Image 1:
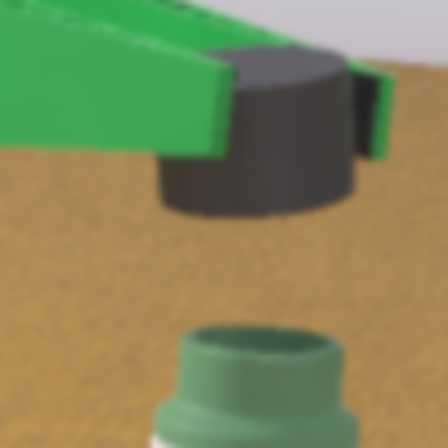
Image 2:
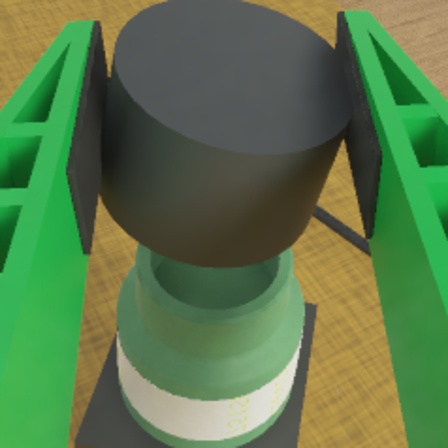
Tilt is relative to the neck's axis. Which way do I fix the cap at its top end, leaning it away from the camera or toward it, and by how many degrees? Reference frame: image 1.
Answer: Away from the camera, 6°
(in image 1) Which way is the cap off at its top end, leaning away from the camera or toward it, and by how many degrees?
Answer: Toward the camera, 6°
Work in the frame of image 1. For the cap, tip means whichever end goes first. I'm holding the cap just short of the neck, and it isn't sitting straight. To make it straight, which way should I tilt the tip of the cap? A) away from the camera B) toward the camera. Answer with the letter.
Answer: B
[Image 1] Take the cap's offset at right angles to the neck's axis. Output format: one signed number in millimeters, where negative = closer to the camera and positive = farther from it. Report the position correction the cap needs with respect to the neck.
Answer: -5.1
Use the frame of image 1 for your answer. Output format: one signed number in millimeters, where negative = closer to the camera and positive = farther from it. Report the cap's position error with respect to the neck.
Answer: 5.1
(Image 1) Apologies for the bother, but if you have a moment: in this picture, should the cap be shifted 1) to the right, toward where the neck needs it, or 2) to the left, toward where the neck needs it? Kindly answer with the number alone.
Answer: 1
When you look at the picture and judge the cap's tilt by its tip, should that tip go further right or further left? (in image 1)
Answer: The tip should go further left.
